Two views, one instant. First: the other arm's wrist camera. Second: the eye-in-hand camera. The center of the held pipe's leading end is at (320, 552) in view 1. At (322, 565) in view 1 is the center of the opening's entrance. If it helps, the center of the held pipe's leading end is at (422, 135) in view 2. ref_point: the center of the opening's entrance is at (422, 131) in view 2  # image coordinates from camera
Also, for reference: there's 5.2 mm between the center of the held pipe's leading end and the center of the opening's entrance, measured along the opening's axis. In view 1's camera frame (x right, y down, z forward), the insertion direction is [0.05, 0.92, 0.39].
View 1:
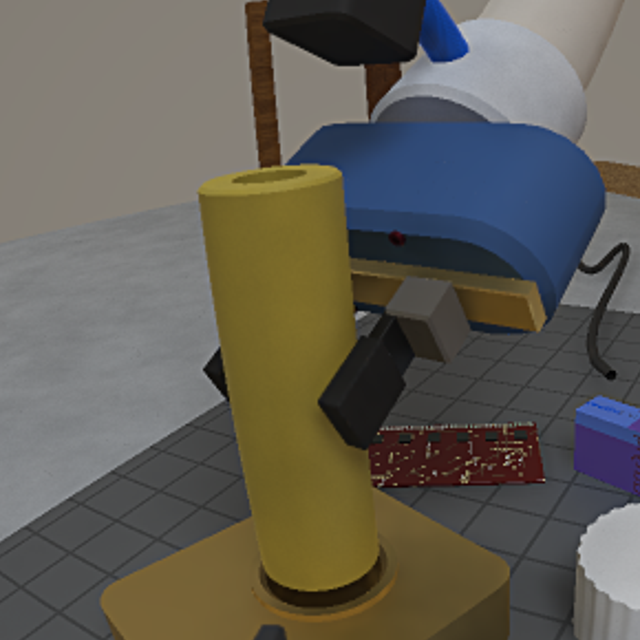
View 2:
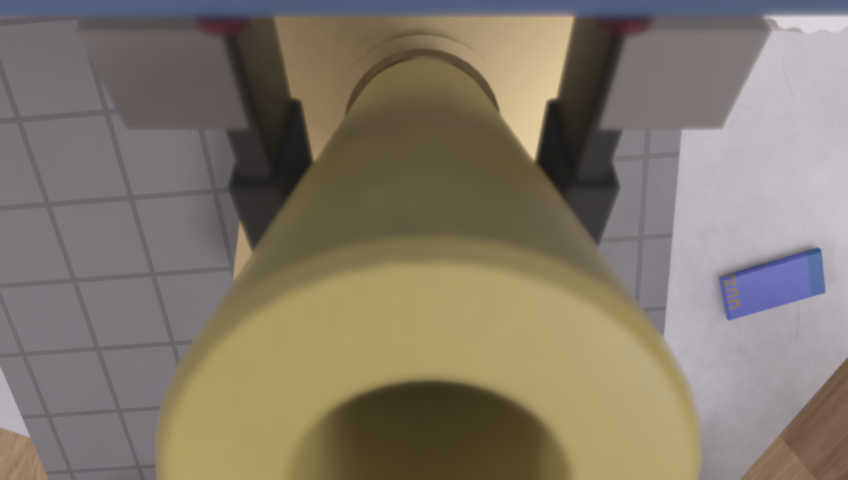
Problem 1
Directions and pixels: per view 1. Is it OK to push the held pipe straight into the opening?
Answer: Yes. It's lined up and straight, so guide it straight in.
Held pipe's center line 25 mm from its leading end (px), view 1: (309, 487)
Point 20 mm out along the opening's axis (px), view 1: (314, 515)
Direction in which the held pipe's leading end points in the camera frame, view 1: [0.05, 0.92, 0.39]
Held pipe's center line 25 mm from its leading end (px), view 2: (423, 159)
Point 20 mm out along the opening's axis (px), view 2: (422, 148)
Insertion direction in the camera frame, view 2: [0.00, -0.38, 0.93]
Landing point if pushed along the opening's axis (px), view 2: (422, 131)
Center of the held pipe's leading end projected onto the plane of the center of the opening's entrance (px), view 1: (322, 565)
